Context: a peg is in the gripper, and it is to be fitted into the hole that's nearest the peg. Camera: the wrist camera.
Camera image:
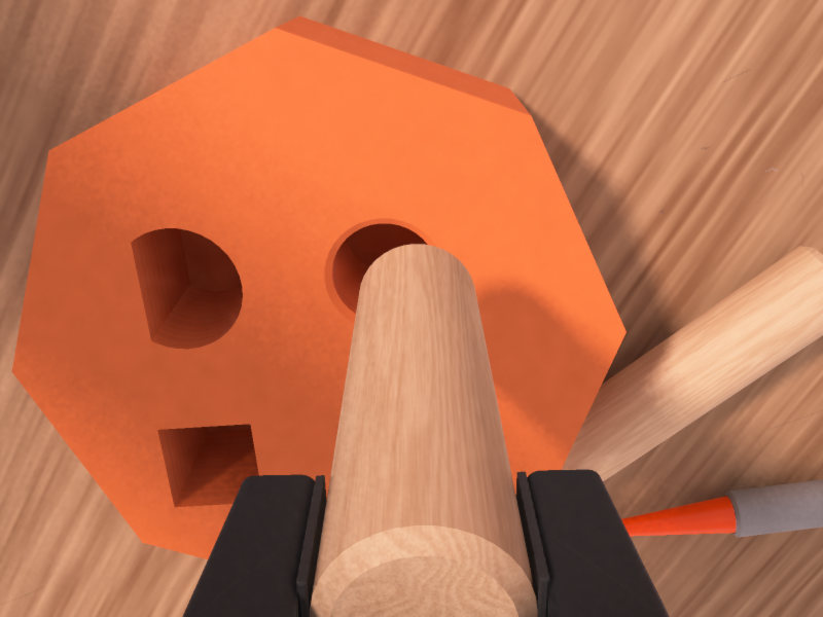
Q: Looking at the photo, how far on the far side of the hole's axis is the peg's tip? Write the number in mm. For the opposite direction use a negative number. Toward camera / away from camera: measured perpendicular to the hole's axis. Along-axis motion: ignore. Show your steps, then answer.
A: Tip at (417, 295), hole at (384, 276)
Gap along the axis ≈ 26.6 mm
Pushed straight in, it lands at (416, 252)
Its miss has a component of 24.9 px nearer to the camera
Scale that way ≈ 4.11 px/mm
Offset = 24.9 / 4.11 = 6.1 mm
=> -6.1
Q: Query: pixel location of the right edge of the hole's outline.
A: (437, 278)
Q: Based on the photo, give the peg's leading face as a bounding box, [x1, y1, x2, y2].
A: [369, 250, 464, 339]
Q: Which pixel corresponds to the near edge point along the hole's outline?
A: (386, 225)
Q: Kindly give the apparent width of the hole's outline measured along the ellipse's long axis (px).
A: 106 px
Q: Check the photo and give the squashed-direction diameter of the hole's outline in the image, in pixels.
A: 99 px
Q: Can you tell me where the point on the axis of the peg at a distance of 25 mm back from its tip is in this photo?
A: (418, 349)
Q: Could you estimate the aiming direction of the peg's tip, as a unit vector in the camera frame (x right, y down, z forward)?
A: [0.00, -0.38, 0.92]
